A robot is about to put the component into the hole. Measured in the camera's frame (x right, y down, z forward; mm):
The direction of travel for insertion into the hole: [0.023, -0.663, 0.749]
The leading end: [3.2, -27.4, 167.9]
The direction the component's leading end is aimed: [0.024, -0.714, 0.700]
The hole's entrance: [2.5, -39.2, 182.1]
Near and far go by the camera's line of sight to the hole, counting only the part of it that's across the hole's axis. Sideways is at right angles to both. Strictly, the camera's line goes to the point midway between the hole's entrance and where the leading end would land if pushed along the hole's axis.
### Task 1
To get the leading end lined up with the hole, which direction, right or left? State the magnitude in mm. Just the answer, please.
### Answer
1.2 mm left
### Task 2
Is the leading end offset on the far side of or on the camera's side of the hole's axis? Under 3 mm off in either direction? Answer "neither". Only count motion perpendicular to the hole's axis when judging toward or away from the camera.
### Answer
neither
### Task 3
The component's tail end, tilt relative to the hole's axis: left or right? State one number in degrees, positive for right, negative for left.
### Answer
0
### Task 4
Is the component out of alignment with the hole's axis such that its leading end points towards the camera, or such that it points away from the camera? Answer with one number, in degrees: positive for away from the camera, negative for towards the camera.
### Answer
-4
